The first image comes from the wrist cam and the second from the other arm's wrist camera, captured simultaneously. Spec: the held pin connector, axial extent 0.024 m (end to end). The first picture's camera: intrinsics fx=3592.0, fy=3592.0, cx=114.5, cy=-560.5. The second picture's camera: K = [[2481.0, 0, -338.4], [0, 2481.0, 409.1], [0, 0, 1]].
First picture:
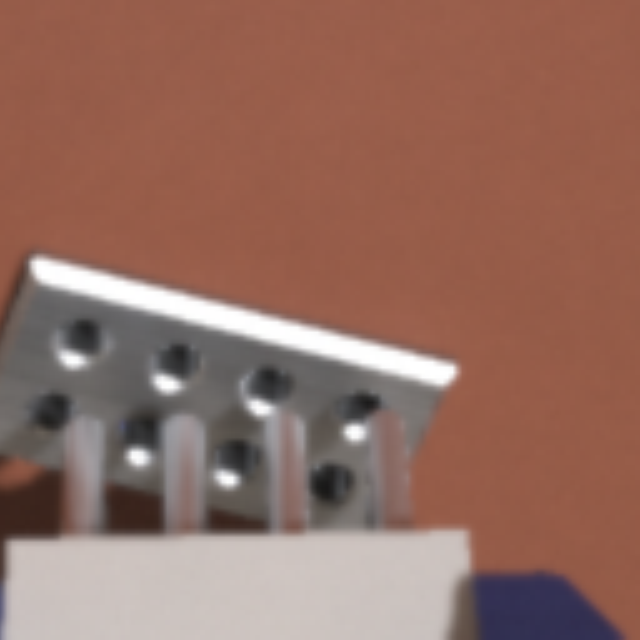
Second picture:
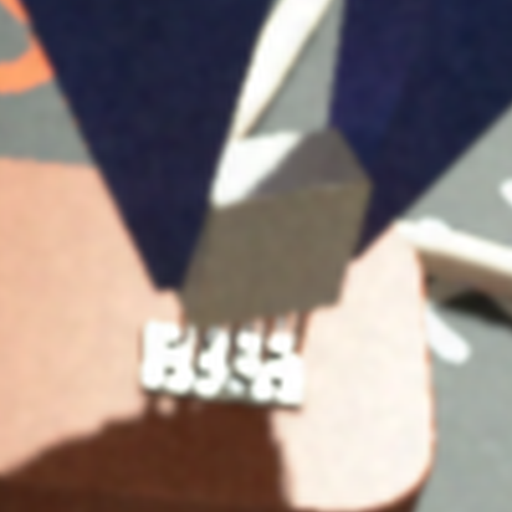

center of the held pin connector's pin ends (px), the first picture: [235, 468]
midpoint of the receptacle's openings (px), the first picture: [207, 415]
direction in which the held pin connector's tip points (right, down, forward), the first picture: [0.01, -0.41, 0.91]
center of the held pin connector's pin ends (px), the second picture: [237, 348]
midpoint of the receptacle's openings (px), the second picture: [223, 362]
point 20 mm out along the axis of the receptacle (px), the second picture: [260, 219]
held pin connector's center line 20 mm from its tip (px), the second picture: [271, 198]
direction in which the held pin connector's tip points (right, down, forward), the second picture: [0.01, 0.69, 0.73]
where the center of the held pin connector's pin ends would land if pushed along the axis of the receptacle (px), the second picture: [233, 364]
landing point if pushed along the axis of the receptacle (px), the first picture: [233, 423]

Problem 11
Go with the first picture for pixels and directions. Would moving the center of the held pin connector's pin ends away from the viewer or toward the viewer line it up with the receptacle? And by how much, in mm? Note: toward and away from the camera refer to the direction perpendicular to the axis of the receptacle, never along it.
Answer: toward, 0.4 mm

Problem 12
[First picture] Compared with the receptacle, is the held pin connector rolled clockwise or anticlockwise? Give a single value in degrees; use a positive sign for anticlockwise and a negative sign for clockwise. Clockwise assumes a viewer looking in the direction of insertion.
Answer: 20

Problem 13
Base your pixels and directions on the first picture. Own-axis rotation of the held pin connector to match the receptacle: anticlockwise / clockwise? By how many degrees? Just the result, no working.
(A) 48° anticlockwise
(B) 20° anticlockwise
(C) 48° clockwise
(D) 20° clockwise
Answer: D
